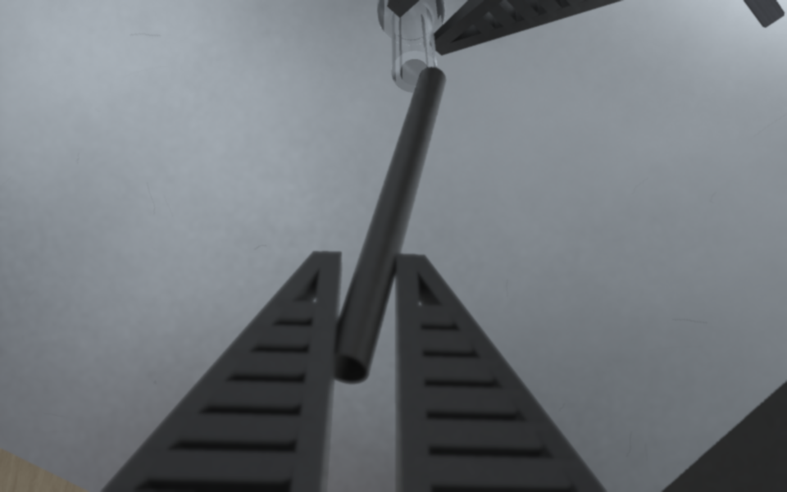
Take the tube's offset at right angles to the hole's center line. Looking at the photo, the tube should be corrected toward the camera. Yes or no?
No
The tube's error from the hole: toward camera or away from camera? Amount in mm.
Toward camera, 1.8 mm.
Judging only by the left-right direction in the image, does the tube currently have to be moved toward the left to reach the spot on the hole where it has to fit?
Yes
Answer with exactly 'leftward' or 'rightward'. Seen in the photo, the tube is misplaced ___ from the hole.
rightward
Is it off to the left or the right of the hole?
right
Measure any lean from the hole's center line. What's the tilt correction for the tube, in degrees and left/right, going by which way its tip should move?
10° left
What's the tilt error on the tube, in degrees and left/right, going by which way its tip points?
10° right
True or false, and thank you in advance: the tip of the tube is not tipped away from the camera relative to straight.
False
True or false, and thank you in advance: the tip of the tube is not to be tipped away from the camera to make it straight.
True
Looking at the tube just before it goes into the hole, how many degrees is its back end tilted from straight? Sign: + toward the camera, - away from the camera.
+3°
